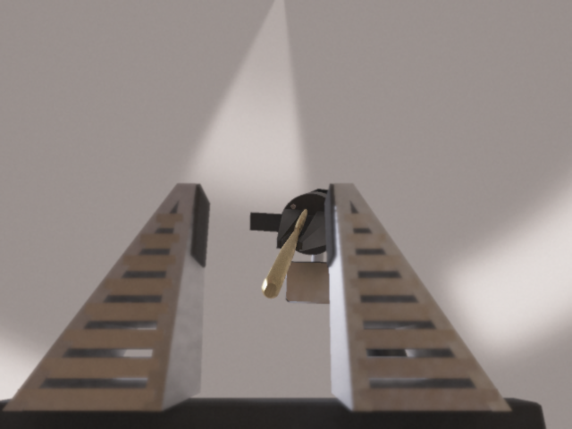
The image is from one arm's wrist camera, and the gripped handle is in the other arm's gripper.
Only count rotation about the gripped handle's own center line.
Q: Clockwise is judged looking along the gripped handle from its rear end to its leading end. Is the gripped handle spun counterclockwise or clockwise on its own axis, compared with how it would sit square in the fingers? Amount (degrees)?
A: 20° counterclockwise
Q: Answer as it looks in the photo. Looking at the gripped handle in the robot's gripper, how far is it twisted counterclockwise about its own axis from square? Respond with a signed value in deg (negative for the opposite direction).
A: -20
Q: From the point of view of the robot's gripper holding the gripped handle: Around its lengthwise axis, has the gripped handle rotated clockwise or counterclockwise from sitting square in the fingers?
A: Counterclockwise
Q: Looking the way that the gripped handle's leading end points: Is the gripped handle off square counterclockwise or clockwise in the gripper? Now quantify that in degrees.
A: 20° counterclockwise
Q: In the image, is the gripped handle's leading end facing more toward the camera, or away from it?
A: Toward
